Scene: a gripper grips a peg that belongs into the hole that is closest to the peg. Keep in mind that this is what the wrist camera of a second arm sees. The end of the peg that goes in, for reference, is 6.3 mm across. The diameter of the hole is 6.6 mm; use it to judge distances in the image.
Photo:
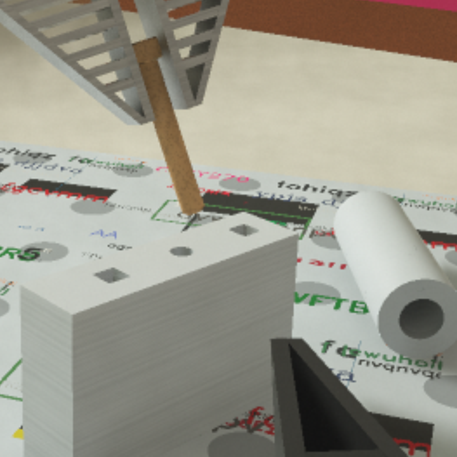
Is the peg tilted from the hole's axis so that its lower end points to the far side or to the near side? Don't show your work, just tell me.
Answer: near side
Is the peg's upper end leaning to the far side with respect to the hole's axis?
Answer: yes
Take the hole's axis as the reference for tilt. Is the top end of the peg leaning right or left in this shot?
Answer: Left.
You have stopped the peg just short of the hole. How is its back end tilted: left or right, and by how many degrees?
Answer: Left, 19°
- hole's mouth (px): [181, 251]
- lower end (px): [194, 212]
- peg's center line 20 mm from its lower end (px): [171, 142]
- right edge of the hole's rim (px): [193, 251]
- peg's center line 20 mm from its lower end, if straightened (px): [196, 141]
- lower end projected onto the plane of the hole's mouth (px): [193, 250]
